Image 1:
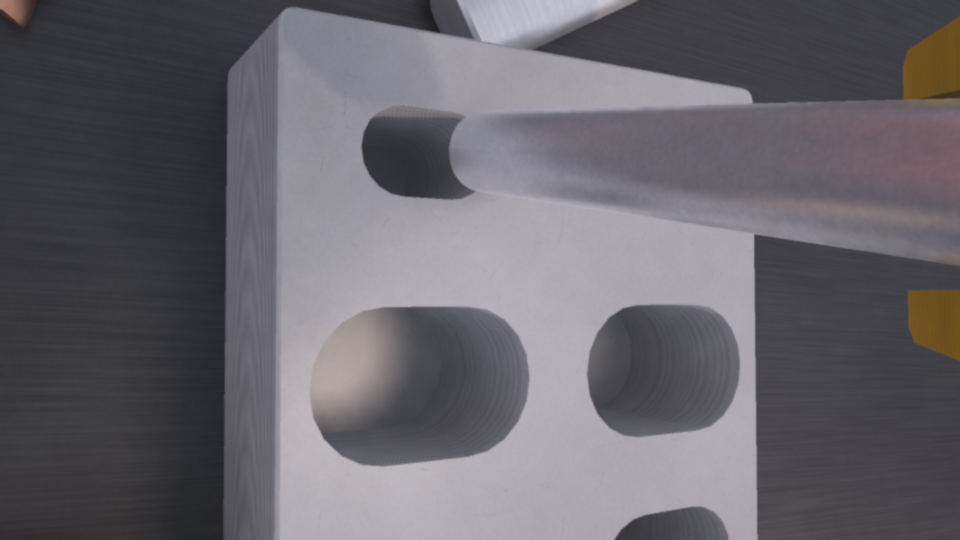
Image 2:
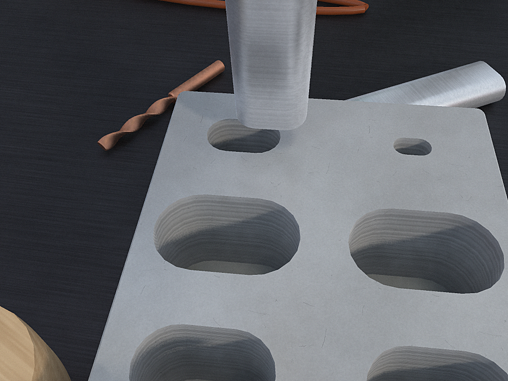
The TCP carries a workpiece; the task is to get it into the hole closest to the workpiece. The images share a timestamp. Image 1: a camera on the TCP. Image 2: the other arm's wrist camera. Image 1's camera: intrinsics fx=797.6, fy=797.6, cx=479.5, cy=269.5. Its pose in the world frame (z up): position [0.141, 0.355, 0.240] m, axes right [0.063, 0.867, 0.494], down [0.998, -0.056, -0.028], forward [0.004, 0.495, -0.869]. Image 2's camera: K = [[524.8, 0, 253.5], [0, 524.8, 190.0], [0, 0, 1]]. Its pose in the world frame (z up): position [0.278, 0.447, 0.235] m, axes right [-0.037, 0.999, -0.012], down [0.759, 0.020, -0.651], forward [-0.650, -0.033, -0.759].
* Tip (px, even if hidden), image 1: (505, 153)
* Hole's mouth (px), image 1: (428, 153)
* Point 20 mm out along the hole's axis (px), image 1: (471, 138)
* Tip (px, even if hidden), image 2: (271, 114)
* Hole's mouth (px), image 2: (243, 135)
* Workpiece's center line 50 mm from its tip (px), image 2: (270, 16)
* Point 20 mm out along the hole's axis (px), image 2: (242, 98)
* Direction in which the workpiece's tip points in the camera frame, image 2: [0.03, 0.50, 0.87]
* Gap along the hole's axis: 14 mm
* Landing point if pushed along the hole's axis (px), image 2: (270, 138)
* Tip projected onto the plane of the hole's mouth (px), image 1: (474, 162)
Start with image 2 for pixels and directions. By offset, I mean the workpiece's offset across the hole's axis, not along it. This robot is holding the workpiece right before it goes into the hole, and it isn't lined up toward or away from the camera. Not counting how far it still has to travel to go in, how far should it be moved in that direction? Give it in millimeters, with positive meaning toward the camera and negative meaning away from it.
-2 mm
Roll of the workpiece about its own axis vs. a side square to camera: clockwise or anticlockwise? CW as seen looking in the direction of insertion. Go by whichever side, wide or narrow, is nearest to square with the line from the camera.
Clockwise
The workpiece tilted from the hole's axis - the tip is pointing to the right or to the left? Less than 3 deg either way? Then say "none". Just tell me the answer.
none
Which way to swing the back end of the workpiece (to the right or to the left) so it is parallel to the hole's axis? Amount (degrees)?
Right, 1 deg
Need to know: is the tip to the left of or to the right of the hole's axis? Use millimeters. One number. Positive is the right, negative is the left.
12
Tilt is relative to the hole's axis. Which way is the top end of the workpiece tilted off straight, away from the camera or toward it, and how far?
Toward the camera, 11 degrees
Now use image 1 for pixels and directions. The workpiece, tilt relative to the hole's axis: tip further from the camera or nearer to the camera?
Further
